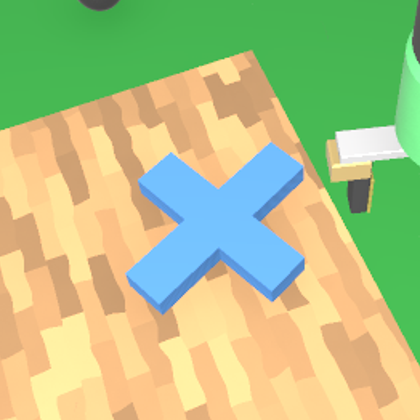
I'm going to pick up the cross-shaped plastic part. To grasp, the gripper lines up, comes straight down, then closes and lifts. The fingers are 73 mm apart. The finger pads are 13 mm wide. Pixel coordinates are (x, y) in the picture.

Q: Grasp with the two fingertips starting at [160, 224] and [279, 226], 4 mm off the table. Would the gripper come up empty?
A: No.
